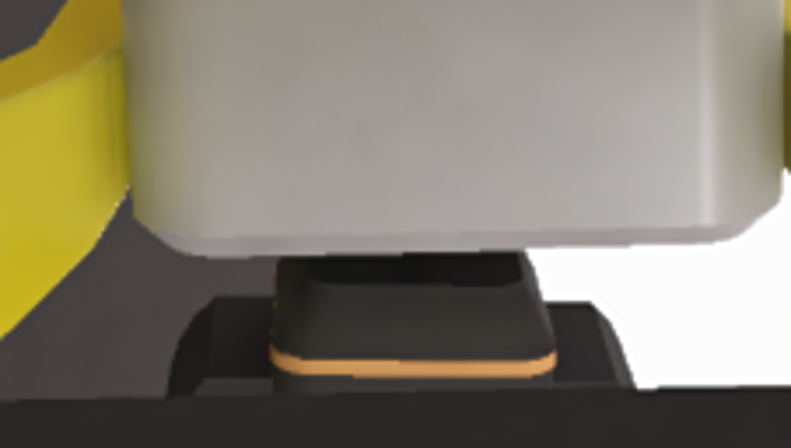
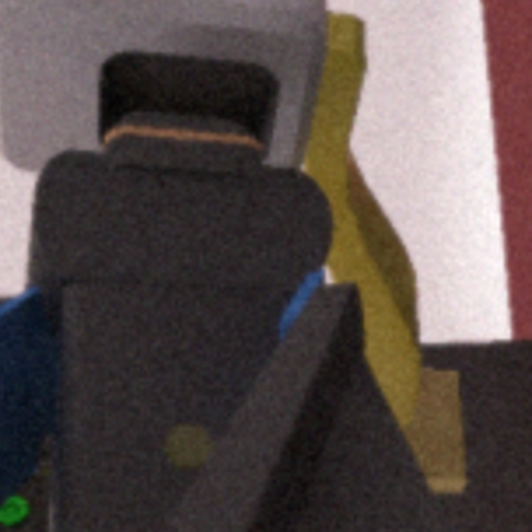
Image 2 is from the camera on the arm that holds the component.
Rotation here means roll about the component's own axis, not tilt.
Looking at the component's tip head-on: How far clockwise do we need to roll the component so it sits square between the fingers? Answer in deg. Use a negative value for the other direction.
19
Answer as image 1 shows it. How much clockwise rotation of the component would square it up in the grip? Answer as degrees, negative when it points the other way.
19
